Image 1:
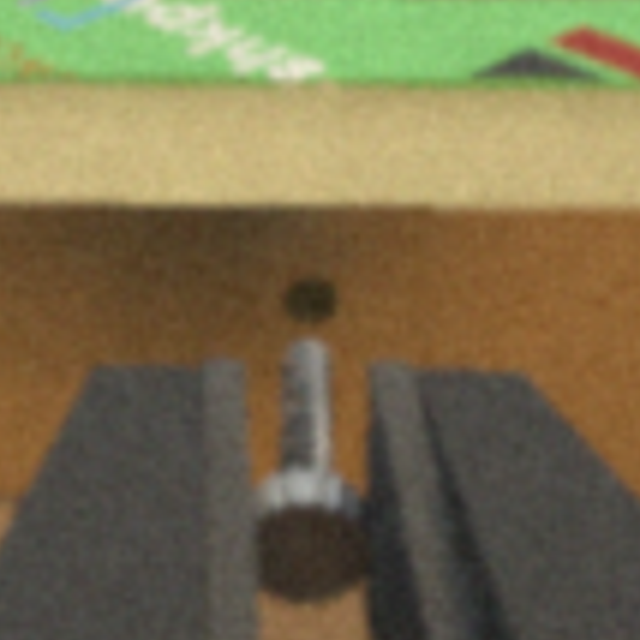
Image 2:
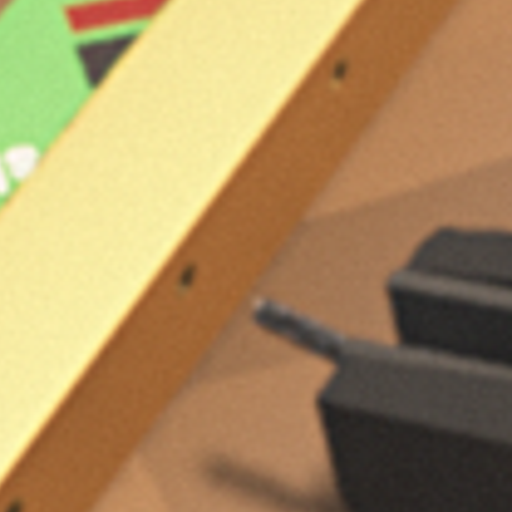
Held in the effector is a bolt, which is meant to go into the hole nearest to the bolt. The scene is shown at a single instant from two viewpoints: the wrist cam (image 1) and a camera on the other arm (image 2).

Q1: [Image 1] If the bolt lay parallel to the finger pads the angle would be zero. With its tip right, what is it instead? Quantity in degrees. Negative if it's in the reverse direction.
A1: 2
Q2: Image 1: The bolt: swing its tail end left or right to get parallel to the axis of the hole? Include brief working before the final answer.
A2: Tip at (306, 360)
10 mm back along its center line: (305, 463)
If it were straight, that would be at (312, 457)
The difference has a component of 6.9 px left
At about 18.17 px/mm, that's 6.9 / 18.17 = 0.4 mm
Its tail end leans asin(0.4 / 10) = 2° that way, so its tip points right
So: Right
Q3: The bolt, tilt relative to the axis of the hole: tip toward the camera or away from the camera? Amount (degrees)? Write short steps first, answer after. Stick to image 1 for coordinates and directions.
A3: If it were straight, the bolt would be seen about 32° from end-on
It's seen about 34° from end-on
Its tail end leans 34 - 32 = 2° away from the camera, so its tip points toward the camera
So: Toward, 2 degrees
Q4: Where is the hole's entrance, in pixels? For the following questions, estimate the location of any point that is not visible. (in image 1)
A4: (311, 301)
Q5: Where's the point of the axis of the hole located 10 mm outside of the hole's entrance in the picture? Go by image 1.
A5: (317, 390)
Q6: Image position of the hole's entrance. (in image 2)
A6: (186, 280)
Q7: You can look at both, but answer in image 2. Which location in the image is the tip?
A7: (259, 311)
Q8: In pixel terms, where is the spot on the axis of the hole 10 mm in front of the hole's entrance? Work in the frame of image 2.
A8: (282, 320)
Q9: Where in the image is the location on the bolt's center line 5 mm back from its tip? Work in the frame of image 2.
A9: (307, 334)
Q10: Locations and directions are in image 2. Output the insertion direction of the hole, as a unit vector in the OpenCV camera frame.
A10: [-0.86, -0.41, 0.31]
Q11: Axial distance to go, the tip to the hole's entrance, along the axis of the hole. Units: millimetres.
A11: 7.9 mm
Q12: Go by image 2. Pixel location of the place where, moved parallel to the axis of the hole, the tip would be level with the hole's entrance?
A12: (183, 279)
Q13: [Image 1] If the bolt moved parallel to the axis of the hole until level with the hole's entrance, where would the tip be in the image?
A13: (302, 291)
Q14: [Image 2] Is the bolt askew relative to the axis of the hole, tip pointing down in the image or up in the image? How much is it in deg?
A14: Up, 3 degrees
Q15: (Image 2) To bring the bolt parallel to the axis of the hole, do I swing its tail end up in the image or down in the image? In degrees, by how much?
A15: Up, 3 degrees
